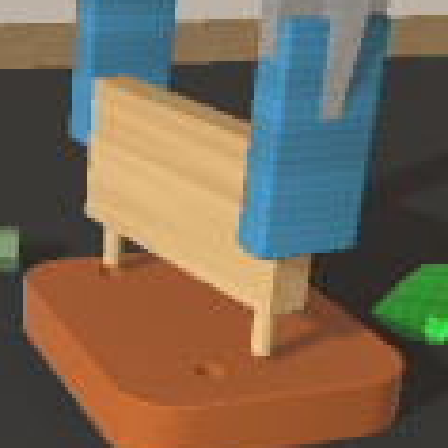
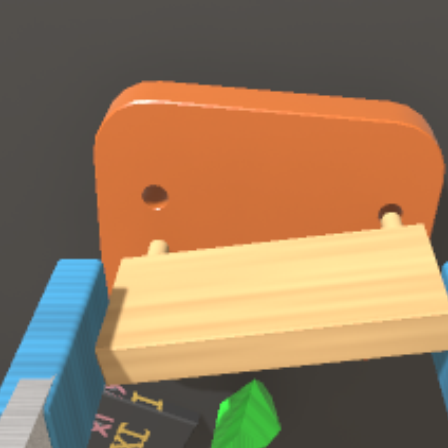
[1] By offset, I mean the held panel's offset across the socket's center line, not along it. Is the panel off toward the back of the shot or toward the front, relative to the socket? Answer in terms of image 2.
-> Toward the back

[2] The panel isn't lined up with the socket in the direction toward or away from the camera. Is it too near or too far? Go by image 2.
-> Too far

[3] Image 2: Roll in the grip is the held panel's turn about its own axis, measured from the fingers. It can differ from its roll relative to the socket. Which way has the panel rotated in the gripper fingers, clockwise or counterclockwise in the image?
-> Counterclockwise

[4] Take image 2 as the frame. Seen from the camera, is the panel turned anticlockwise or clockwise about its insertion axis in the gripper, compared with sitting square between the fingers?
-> Anticlockwise

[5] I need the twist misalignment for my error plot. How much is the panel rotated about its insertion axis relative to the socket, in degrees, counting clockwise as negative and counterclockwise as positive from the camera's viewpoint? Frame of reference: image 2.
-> 12°

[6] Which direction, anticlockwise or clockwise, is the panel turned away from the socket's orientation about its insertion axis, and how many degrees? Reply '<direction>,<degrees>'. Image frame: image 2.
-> anticlockwise,12
